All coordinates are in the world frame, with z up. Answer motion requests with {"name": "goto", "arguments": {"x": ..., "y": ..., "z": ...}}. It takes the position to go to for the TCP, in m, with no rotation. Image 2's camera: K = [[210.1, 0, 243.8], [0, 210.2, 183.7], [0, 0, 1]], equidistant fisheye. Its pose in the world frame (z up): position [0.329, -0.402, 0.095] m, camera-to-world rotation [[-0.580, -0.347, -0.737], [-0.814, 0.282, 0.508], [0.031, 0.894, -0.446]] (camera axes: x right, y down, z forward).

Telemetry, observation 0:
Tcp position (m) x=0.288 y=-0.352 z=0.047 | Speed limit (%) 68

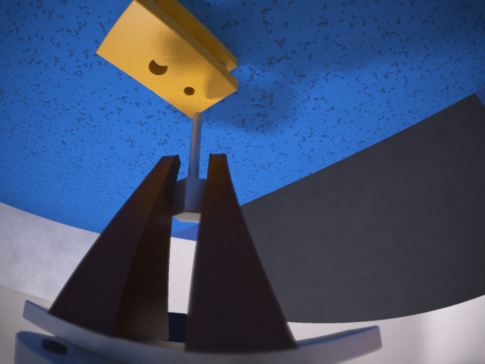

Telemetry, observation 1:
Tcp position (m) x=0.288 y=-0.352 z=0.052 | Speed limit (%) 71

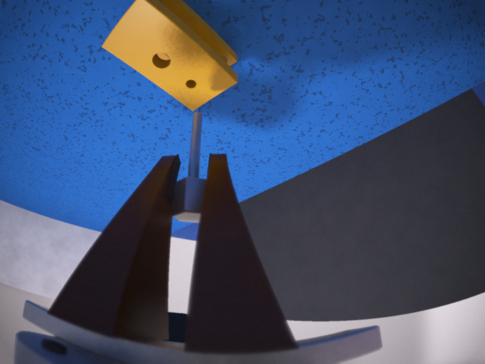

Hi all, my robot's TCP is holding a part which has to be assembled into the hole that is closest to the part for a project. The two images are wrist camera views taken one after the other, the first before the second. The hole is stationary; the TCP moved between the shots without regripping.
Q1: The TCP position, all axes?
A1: x=0.288 y=-0.352 z=0.052
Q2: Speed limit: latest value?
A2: 71%
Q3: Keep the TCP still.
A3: {"name": "goto", "arguments": {"x": 0.288, "y": -0.352, "z": 0.052}}
